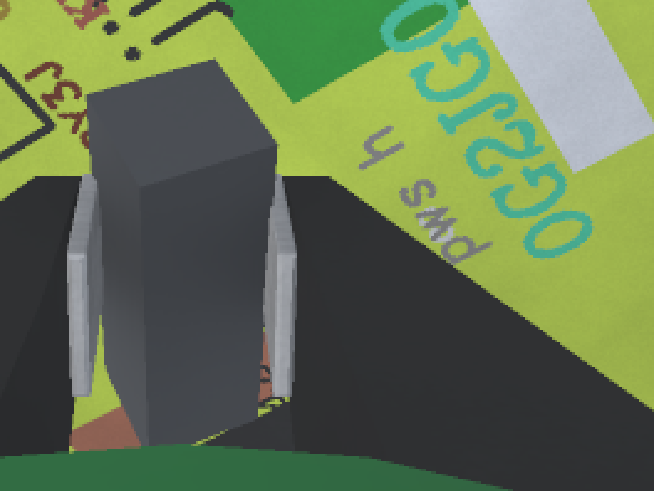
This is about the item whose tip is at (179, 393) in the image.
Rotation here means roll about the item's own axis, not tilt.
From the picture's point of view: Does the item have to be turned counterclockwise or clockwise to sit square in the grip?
Clockwise
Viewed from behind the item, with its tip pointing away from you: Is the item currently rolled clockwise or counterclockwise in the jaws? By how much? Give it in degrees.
Counterclockwise, 23.9 deg
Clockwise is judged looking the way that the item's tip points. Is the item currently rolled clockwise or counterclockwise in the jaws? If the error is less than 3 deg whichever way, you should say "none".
Counterclockwise
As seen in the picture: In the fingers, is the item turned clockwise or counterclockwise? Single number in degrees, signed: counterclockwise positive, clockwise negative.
23.9
